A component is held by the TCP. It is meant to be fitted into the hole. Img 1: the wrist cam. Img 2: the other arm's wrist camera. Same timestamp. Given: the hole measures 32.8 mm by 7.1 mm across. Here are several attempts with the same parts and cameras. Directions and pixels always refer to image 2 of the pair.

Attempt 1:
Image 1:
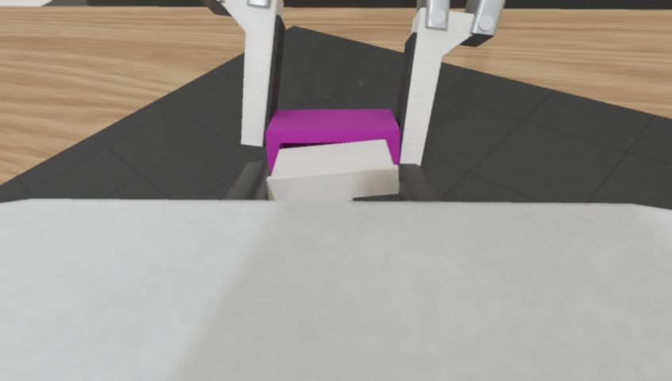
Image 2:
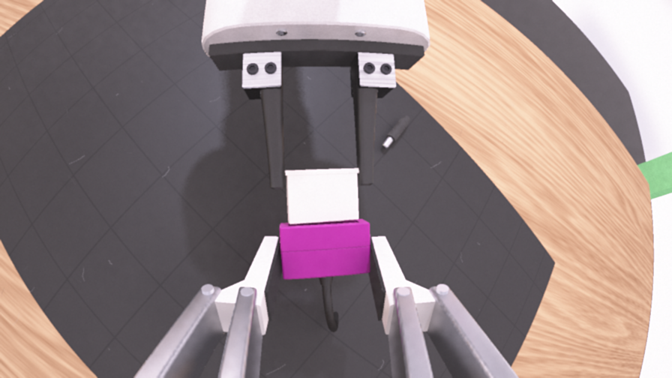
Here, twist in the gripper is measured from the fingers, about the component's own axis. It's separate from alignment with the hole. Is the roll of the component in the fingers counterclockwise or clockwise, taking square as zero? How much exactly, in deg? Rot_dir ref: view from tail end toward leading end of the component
6° counterclockwise

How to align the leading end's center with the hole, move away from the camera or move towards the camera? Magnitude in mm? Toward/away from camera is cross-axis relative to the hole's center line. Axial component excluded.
0.1 mm away

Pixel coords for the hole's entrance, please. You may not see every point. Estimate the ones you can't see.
[323, 223]

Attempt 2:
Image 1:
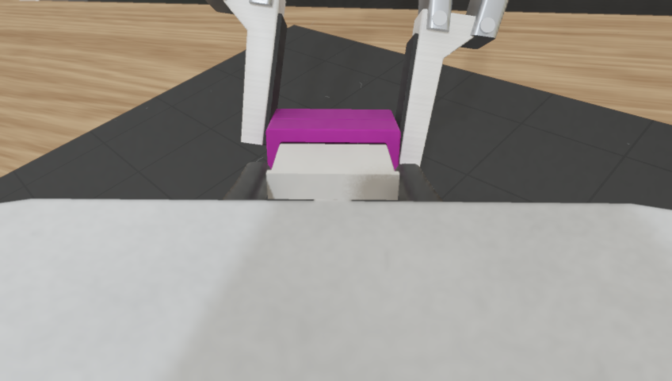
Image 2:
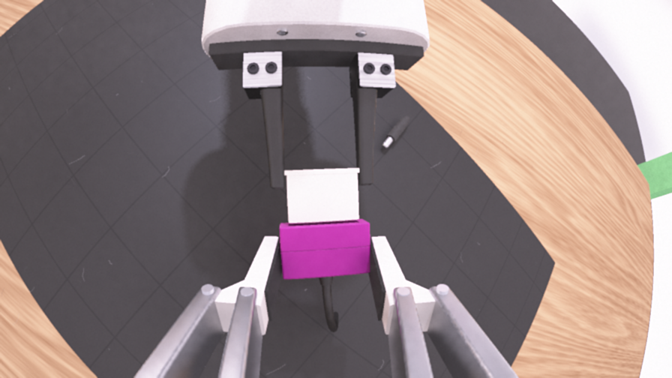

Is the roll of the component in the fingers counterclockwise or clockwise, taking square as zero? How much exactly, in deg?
0°

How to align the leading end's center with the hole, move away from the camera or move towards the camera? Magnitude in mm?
0.0 mm

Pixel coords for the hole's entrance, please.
[323, 223]

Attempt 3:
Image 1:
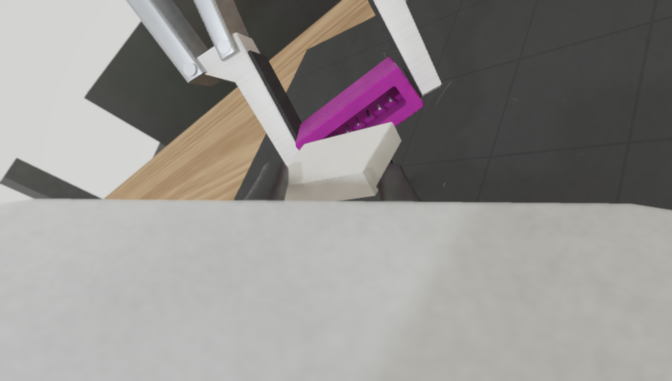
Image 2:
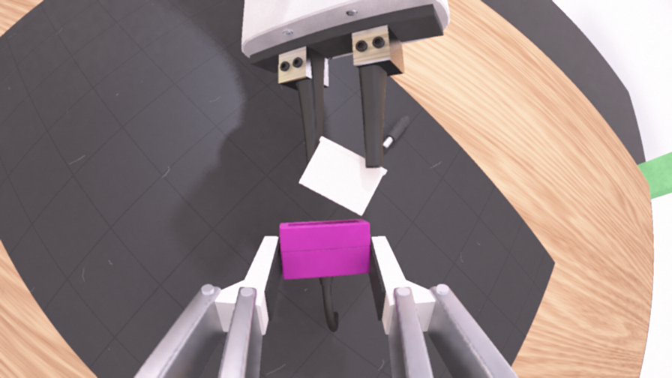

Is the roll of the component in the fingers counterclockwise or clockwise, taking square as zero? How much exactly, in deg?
31° counterclockwise

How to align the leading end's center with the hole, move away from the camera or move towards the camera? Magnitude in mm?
0.2 mm towards

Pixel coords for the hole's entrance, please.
[323, 223]
